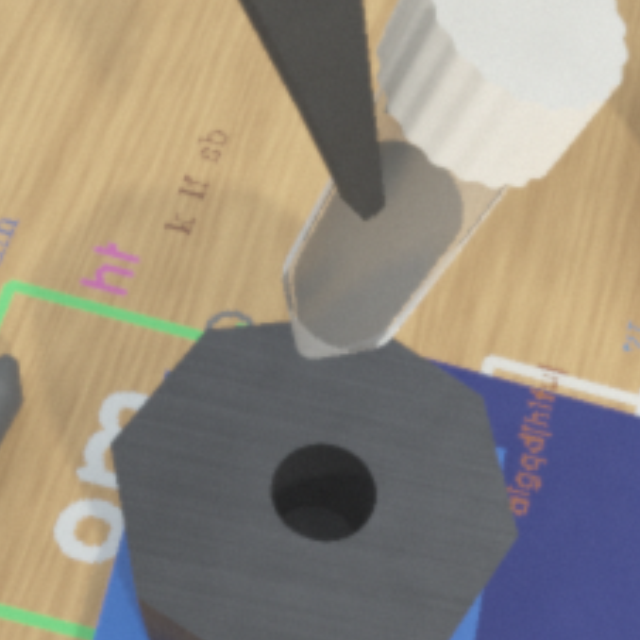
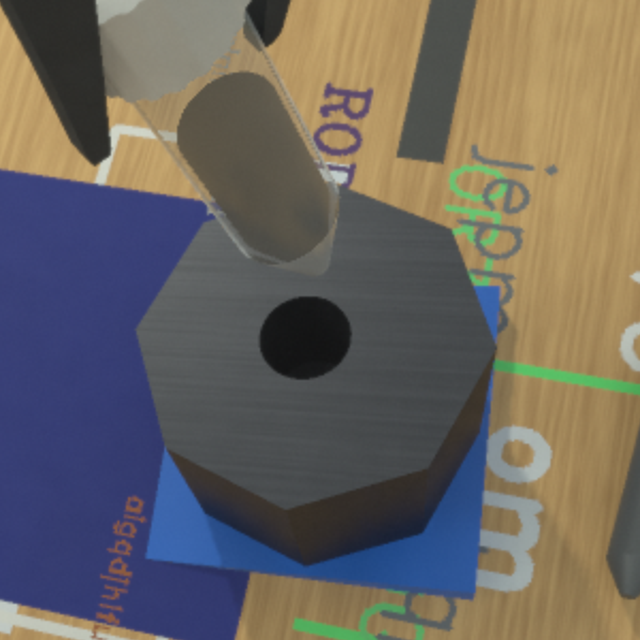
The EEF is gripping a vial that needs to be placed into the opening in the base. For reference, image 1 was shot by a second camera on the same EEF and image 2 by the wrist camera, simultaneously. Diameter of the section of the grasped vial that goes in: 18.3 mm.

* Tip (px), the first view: [309, 345]
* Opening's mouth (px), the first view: [324, 492]
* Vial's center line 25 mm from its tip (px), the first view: [365, 260]
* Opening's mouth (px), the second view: [304, 337]
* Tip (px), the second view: [317, 264]
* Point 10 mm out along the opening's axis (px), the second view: [300, 314]
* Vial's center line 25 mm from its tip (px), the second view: [265, 182]
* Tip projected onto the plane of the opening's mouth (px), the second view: [331, 366]
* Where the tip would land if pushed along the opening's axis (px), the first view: [296, 453]
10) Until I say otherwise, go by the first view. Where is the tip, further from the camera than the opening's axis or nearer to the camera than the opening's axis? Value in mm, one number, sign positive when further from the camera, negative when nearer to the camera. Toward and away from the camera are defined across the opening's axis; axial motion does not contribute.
6.8
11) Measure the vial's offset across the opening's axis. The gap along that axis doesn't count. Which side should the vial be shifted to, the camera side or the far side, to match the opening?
The camera side, 6.8 mm.
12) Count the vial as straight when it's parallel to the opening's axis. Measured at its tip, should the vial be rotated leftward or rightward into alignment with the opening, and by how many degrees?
Rightward, 14°
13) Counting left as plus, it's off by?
6.1 mm
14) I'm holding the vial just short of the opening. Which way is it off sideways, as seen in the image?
Left.
